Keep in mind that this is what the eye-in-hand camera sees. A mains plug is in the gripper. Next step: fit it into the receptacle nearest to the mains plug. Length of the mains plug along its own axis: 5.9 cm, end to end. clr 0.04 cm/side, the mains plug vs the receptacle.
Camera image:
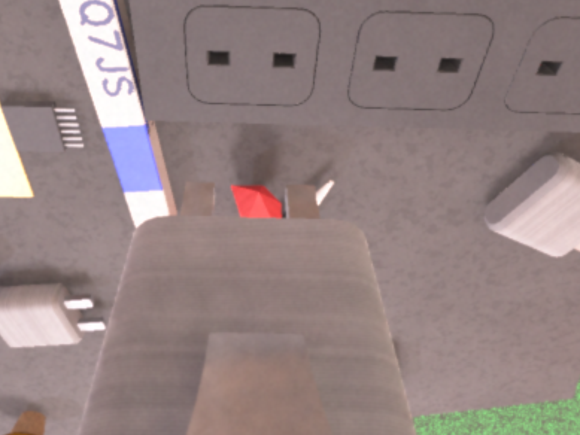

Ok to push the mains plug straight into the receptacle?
Yes. It's lined up and straight, so slide it straight in.
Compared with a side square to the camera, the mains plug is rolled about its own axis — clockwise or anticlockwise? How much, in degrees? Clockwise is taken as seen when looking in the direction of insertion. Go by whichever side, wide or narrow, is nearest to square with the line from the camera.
1° clockwise
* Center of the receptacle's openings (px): [251, 59]
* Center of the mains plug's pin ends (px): [250, 188]
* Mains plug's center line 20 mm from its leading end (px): [249, 258]
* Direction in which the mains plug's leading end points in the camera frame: [0.00, -0.63, 0.78]
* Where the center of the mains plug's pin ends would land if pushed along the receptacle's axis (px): [251, 60]
